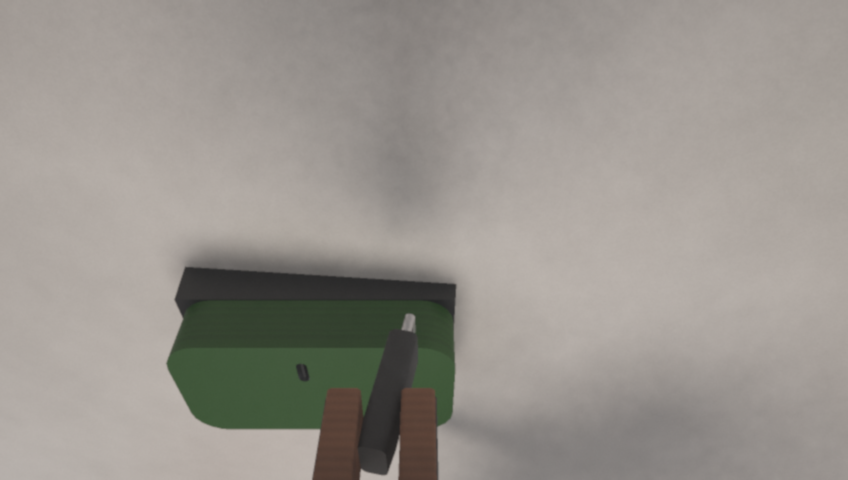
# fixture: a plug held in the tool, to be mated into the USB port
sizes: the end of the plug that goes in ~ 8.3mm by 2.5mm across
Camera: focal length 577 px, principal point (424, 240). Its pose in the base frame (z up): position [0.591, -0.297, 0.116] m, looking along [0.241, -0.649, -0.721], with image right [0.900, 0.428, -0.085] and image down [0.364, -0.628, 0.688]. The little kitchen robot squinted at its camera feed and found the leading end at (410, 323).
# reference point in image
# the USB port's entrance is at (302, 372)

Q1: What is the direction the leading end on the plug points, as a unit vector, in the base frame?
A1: [0.10, 0.06, -0.99]
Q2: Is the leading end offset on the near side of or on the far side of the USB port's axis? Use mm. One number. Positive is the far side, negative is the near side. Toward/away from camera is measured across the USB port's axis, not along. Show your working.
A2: Leading end at (410, 323), USB port at (302, 372)
Gap along the axis ≈ 2.0 mm
Pushed straight in, it lands at (410, 316)
Its miss has a component of 64.7 px to the near side
Scale that way ≈ 2.2 px/mm
Offset = 64.7 / 2.2 = 29.4 mm
So: -29.4
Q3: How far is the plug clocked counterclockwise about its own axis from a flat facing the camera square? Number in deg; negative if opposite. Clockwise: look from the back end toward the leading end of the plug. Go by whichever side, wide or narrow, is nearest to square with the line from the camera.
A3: 10
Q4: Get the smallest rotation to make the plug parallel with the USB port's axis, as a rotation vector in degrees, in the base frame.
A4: [-6, 10, 0]
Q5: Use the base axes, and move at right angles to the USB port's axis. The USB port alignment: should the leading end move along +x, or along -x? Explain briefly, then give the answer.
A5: Move right ≈ -27.2 mm, along [0.95, 0.29, -0.08]
Move to the far side ≈ 29.5 mm, along [0.29, -0.96, 0.01]
x: -27.2 × 0.95 + 29.5 × 0.29 = -17.3 mm
So: -x
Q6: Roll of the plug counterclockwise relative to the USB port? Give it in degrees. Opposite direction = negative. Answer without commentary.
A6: 0
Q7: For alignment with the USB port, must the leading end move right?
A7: No
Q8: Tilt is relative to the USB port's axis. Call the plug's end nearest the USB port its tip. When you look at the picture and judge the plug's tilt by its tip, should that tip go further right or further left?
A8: The tip should go further left.
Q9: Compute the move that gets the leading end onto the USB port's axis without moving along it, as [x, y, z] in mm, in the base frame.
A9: [-17.2, -36.1, 2.6]
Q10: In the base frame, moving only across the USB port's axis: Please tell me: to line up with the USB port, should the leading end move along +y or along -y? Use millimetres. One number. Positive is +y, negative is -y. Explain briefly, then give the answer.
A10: Move right ≈ -27.2 mm, along [0.95, 0.29, -0.08]
Move to the far side ≈ 29.5 mm, along [0.29, -0.96, 0.01]
y: -27.2 × 0.29 + 29.5 × -0.96 = -36.2 mm
So: -36.2
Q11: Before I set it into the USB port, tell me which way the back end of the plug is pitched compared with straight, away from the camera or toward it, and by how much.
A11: Away from the camera by 3°
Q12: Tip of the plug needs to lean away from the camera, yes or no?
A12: Yes
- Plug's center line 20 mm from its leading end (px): (391, 392)
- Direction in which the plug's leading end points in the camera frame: [0.20, -0.69, 0.70]
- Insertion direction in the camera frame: [0.00, -0.69, 0.72]
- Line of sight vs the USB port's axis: 57°
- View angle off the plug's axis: 54°
